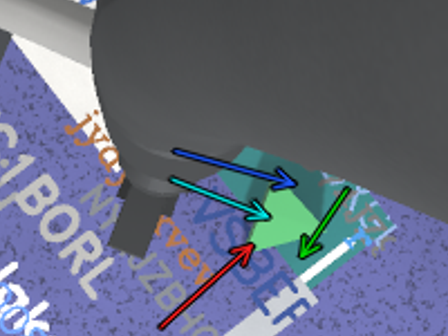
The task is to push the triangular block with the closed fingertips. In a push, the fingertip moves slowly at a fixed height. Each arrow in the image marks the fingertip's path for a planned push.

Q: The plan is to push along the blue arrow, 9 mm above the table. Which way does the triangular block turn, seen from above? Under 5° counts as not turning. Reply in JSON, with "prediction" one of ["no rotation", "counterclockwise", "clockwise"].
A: {"prediction": "clockwise"}
